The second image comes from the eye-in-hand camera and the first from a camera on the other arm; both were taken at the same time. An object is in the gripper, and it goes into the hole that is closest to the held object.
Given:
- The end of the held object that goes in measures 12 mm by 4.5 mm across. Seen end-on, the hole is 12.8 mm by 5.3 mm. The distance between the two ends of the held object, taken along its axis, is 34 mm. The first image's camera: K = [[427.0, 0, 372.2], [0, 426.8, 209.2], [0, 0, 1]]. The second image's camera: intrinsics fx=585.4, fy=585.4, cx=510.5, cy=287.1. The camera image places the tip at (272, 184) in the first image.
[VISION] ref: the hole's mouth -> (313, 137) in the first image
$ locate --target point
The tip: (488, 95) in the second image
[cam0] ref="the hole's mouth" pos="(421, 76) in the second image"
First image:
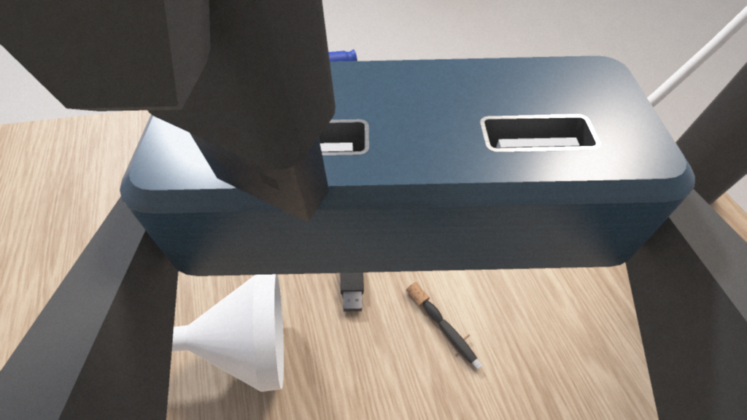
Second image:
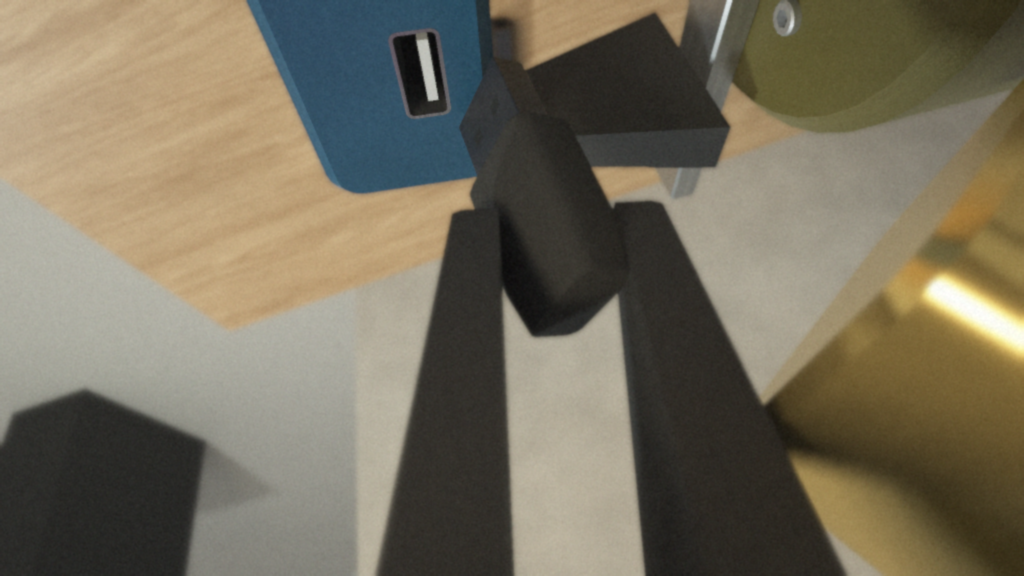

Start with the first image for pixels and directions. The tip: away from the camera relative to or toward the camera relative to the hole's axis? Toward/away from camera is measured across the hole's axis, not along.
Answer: toward
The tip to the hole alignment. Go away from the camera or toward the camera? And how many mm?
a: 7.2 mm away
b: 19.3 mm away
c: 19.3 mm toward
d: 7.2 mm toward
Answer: a
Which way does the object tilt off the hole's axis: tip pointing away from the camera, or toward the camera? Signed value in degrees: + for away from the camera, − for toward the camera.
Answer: 8
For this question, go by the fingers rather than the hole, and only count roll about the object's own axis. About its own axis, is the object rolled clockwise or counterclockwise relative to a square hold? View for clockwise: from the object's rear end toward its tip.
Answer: clockwise
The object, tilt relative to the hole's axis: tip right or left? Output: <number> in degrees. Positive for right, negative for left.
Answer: 2
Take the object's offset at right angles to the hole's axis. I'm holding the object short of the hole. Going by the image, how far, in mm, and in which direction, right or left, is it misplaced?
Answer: 5.7 mm, left
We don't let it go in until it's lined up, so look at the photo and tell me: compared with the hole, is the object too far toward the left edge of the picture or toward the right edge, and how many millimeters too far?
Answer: Toward the left edge, 5.7 mm
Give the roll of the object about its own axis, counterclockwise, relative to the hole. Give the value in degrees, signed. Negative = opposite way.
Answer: -29
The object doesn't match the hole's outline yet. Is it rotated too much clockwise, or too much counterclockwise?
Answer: It's rotated too much clockwise.
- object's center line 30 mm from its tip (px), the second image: (566, 275)
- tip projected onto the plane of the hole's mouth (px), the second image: (487, 90)
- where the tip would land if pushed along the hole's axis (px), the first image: (274, 191)
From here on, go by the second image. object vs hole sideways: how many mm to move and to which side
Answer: 8.3 mm, left
